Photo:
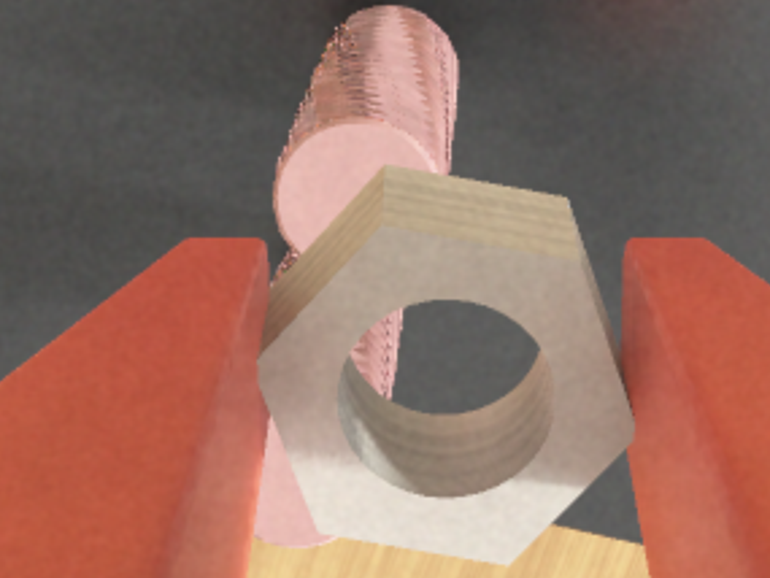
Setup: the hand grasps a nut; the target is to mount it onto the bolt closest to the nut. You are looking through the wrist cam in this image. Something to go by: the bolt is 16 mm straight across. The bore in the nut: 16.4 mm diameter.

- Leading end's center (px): (444, 324)
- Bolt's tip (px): (357, 200)
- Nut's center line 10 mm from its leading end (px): (446, 378)
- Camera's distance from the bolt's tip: 17.0 cm
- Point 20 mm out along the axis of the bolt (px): (338, 280)
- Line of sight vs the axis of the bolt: 19°
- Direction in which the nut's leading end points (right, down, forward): [-0.01, -0.28, 0.96]
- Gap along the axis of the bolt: 17.1 mm
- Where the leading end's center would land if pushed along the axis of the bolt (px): (450, 252)
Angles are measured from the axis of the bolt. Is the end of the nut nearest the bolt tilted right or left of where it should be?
left
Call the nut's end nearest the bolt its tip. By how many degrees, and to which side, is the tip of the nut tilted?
3° to the left
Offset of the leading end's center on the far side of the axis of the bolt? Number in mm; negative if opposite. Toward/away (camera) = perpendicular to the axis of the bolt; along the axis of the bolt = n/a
3.5
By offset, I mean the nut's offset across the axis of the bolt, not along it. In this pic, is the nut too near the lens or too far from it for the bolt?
Too far
